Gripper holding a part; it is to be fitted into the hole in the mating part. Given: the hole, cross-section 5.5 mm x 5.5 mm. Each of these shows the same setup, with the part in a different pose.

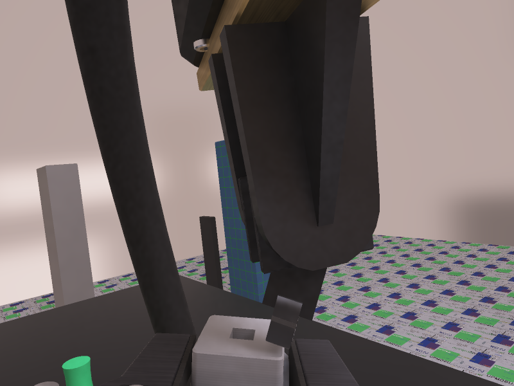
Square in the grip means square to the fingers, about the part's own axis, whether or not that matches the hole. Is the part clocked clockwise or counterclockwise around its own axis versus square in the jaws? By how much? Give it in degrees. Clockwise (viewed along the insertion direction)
clockwise, 27°
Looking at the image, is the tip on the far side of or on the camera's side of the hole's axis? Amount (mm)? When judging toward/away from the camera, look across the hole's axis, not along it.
camera's side, 7 mm
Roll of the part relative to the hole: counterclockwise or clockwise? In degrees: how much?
clockwise, 8°

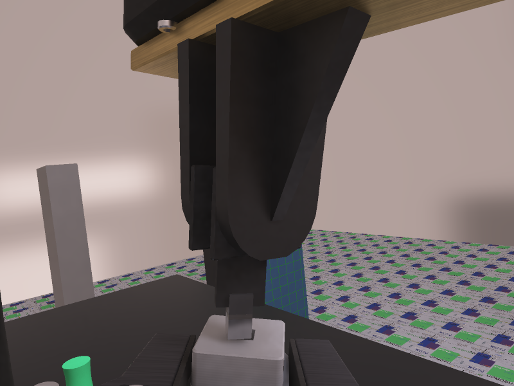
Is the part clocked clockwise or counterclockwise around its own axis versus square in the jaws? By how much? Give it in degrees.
clockwise, 26°
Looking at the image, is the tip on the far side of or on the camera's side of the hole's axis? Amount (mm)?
camera's side, 2 mm
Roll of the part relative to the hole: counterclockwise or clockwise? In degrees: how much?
counterclockwise, 16°

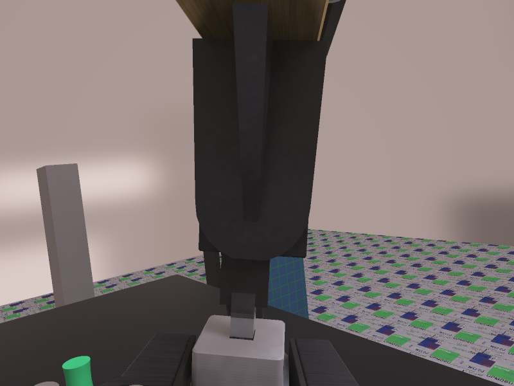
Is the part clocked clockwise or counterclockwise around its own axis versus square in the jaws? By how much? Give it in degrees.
0°
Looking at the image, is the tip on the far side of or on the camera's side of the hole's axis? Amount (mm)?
0 mm
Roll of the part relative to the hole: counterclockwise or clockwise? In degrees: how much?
0°

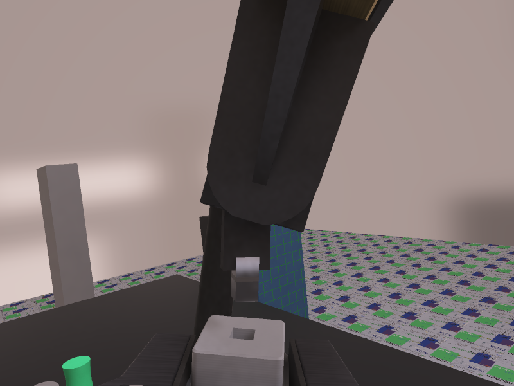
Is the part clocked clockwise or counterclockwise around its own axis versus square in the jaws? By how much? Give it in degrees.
counterclockwise, 20°
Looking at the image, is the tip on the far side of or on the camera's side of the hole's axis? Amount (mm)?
0 mm
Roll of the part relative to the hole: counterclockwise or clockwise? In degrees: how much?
counterclockwise, 20°

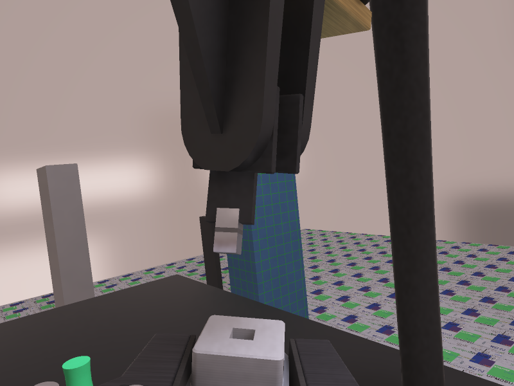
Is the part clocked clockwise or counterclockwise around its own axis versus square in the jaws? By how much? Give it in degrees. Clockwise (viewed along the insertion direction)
counterclockwise, 26°
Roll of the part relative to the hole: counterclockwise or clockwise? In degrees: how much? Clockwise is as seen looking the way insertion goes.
clockwise, 6°

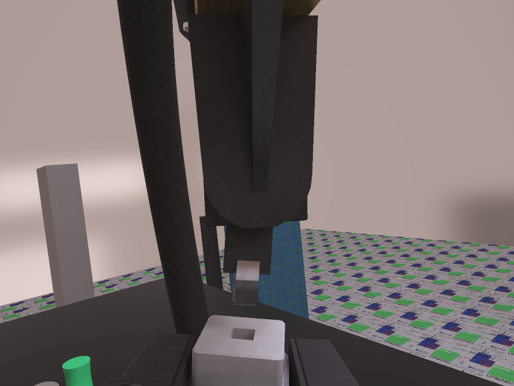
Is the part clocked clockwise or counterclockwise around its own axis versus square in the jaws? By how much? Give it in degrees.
0°
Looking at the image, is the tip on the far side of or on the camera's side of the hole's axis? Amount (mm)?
far side, 1 mm
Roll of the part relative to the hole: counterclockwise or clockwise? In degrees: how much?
counterclockwise, 13°

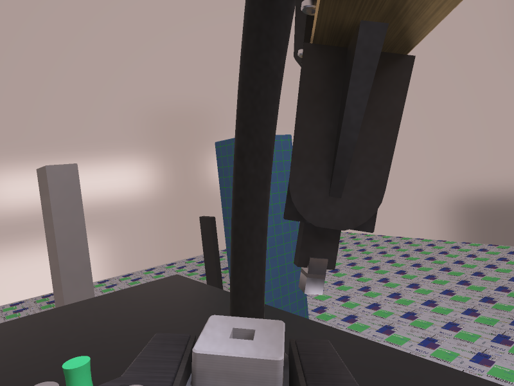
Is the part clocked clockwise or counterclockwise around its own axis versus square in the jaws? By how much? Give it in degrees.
counterclockwise, 17°
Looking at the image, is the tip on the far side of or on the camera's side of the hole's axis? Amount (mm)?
far side, 19 mm
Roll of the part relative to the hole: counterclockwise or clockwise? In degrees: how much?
counterclockwise, 17°

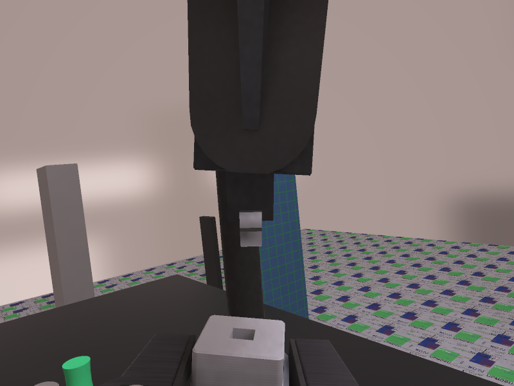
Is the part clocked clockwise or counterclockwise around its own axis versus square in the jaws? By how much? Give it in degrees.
counterclockwise, 6°
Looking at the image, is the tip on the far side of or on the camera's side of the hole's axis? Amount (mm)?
far side, 9 mm
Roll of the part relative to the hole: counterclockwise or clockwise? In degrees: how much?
counterclockwise, 6°
